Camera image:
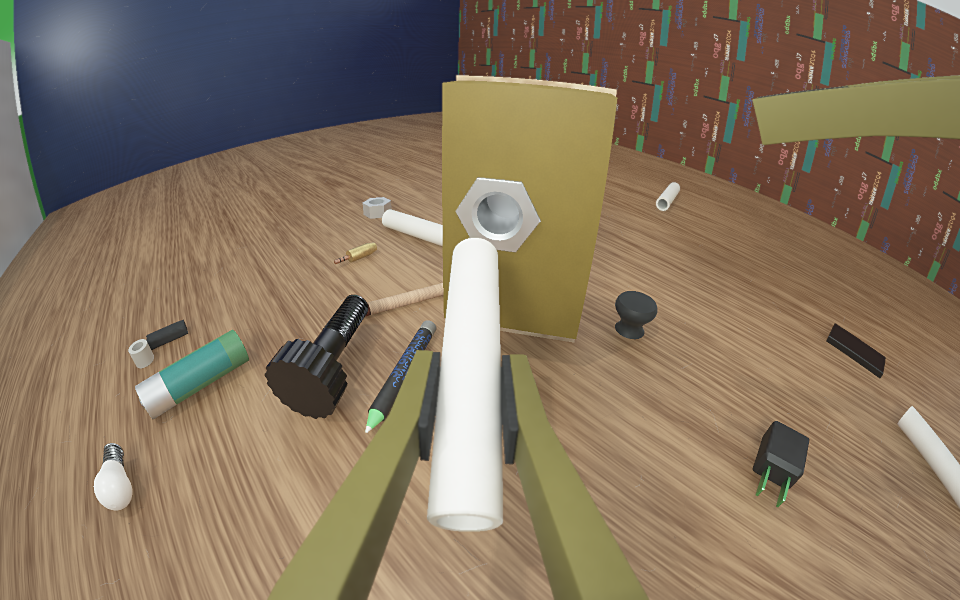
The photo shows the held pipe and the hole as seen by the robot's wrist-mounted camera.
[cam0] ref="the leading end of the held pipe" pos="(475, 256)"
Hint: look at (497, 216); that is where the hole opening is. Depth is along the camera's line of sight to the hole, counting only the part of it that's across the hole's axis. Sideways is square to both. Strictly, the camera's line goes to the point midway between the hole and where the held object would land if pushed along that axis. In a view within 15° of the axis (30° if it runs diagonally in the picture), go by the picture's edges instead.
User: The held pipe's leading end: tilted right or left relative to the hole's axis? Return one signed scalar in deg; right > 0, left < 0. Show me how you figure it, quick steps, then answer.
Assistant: Leading end at (475, 256)
50 mm back along its center line: (471, 359)
If it were straight, that would be at (434, 335)
The difference has a component of 44.3 px right
At about 3.47 px/mm, that's 44.3 / 3.47 = 12.8 mm
Its back end leans asin(12.8 / 50) = 15° that way, so its leading end points left
=> -15

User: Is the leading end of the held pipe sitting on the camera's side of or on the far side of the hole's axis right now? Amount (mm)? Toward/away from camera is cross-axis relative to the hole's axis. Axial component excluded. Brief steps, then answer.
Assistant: Leading end at (475, 256), hole at (497, 216)
Gap along the axis ≈ 31.2 mm
Pushed straight in, it lands at (491, 226)
Its miss has a component of 11.1 px away from the camera
Scale that way ≈ 2.03 px/mm
Offset = 11.1 / 2.03 = 5.5 mm
=> Far side, 5.5 mm

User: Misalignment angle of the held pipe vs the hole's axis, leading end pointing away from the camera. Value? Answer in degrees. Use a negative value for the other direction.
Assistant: -4
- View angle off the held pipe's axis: 37°
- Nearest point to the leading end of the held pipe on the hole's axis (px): (481, 245)
